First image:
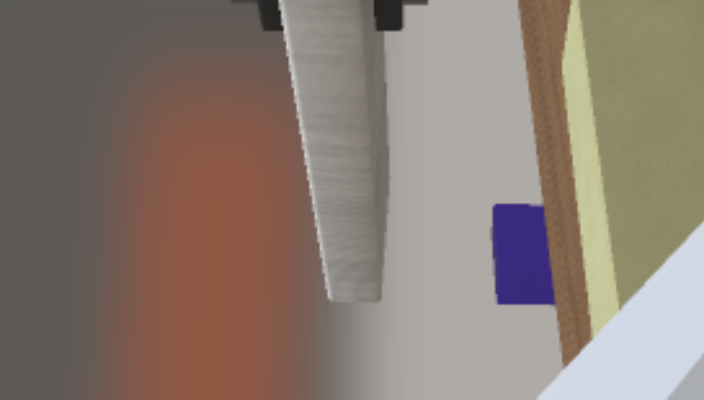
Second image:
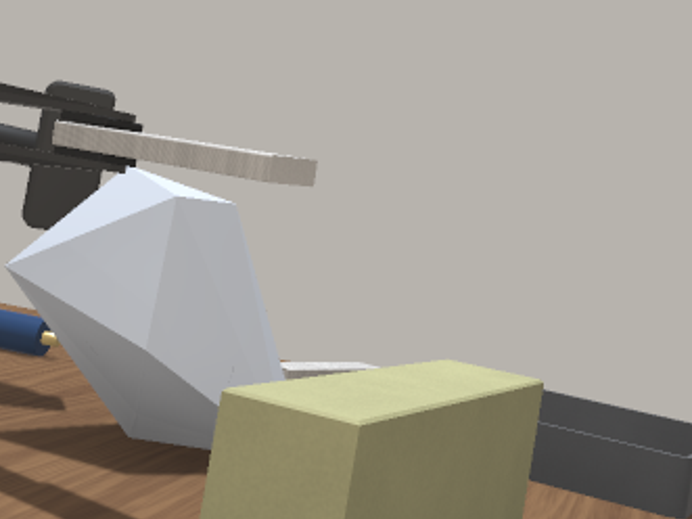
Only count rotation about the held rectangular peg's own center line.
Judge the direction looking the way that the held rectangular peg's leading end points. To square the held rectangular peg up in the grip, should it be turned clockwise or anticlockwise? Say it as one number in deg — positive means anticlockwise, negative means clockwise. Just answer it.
3
